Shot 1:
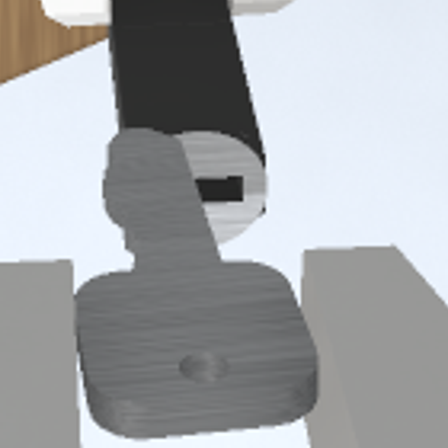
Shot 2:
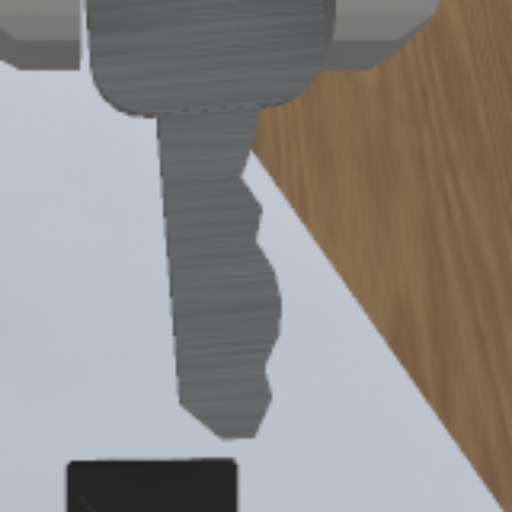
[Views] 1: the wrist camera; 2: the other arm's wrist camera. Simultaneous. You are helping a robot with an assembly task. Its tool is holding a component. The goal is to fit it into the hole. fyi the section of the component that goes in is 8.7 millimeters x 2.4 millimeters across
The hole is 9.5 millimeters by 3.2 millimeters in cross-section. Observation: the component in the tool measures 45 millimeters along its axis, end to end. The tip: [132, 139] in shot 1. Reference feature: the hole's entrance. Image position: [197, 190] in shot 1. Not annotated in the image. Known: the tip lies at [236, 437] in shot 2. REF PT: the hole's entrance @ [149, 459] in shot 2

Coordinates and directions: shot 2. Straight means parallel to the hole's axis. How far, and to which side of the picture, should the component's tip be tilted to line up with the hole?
4° to the left
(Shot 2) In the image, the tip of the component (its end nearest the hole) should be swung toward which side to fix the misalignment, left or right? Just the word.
left
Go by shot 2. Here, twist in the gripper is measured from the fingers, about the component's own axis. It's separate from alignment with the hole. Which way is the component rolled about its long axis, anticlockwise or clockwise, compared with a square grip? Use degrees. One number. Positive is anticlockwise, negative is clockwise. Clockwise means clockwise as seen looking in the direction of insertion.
0
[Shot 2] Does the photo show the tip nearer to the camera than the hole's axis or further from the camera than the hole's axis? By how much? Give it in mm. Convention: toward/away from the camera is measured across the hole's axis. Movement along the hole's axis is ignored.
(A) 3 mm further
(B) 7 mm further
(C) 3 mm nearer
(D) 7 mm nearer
D
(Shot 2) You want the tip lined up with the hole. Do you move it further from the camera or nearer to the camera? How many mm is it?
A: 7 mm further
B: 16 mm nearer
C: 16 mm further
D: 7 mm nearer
A
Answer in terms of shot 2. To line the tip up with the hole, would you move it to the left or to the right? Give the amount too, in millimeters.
left, 7 mm
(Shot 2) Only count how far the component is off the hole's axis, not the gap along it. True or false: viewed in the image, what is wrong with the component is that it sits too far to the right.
True
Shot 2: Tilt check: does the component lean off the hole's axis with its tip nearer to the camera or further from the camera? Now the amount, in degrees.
further, 6°
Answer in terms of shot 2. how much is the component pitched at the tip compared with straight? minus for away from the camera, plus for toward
-6°
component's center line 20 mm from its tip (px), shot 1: [163, 244]
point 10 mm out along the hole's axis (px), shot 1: [207, 250]
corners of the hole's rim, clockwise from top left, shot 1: [151, 180], [243, 175], [242, 201], [151, 206]
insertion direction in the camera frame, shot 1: [-0.05, -0.44, 0.90]
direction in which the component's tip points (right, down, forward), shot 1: [-0.12, -0.35, 0.93]
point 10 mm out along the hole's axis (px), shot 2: [147, 342]
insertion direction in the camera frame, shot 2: [0.02, 1.00, -0.01]
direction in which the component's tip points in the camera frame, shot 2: [0.09, 0.99, 0.08]
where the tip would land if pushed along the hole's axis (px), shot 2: [237, 458]
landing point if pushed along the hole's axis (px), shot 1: [131, 129]
